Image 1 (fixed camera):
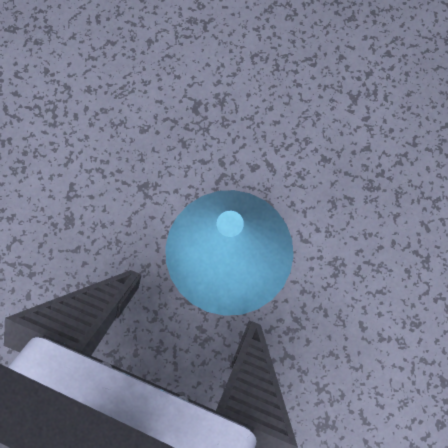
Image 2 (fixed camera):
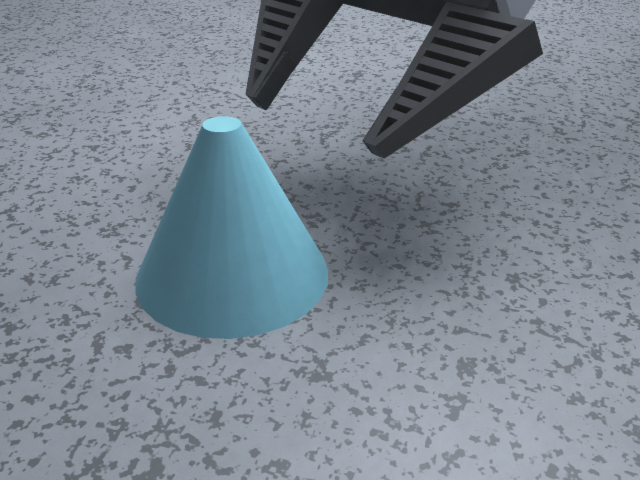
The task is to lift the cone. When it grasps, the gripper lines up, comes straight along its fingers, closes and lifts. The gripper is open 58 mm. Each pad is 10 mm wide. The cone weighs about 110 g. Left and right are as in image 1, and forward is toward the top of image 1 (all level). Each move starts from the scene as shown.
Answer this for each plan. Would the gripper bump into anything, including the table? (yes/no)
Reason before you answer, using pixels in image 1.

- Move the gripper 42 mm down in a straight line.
Path of the gripper's tip: (192, 303) to (196, 312)
Height above the table: 53 mm to 11 mm
Nothing is in the way.
Answer: no

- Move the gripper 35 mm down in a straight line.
Path of the gripper's tip: (192, 303) to (196, 311)
Height above the table: 53 mm to 17 mm
Nothing is in the way.
Answer: no

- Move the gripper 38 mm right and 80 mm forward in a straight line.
Path of the gripper's tip: (192, 303) to (266, 153)
Height above the table: 53 mm to 53 mm
Nothing is in the way.
Answer: no
